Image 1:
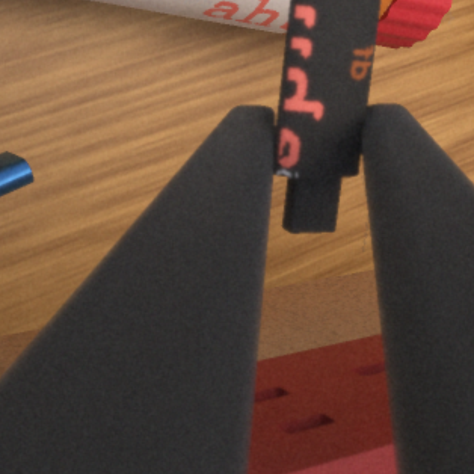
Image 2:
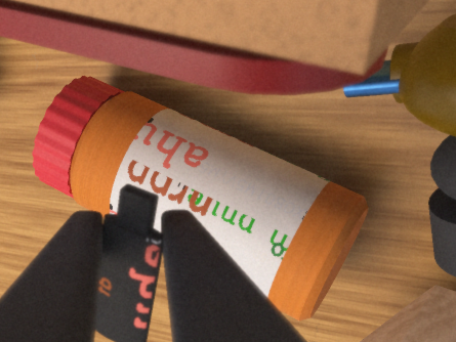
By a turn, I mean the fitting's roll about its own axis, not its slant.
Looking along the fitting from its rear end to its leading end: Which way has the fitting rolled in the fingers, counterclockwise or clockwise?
counterclockwise
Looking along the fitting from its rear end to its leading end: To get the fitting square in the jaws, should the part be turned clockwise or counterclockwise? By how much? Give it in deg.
clockwise, 30°
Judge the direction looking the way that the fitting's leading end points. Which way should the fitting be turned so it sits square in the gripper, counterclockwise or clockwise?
clockwise
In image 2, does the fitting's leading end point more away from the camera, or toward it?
toward
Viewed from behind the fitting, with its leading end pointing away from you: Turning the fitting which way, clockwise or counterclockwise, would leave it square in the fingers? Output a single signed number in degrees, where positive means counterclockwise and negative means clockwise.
-30
